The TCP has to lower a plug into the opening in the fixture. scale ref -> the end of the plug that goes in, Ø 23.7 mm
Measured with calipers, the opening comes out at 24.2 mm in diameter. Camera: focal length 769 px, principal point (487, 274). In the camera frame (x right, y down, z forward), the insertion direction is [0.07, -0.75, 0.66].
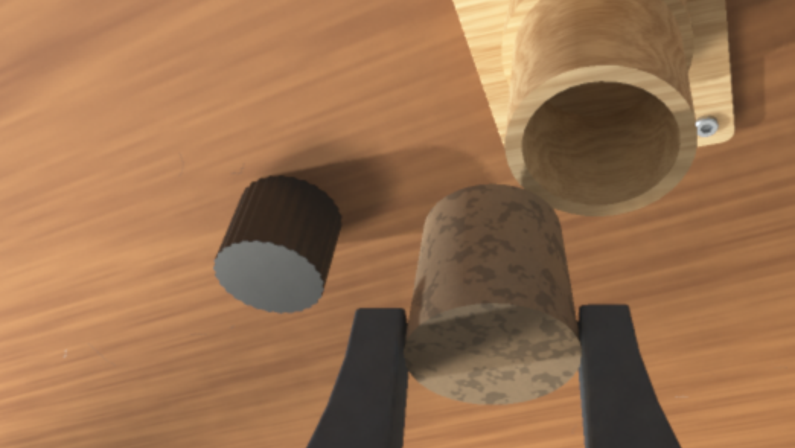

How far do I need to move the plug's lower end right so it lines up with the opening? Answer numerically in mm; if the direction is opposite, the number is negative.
16.4

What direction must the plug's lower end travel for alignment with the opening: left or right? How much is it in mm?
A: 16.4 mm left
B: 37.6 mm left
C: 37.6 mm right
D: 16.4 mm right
D

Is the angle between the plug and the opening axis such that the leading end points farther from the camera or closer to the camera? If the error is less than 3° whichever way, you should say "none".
none

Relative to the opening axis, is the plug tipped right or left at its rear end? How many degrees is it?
3.9° right

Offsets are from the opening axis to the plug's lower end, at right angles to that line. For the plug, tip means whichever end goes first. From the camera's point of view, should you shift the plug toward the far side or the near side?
The near side

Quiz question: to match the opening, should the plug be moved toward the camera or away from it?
Toward it
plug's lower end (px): (492, 234)
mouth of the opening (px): (599, 147)
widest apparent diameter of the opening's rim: 159 px
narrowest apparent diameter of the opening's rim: 123 px
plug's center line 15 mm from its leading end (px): (492, 307)
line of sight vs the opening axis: 39.1°
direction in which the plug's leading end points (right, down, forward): [0.00, -0.76, 0.65]
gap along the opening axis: 7.1 mm
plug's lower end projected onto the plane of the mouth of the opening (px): (495, 204)
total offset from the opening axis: 20.6 mm
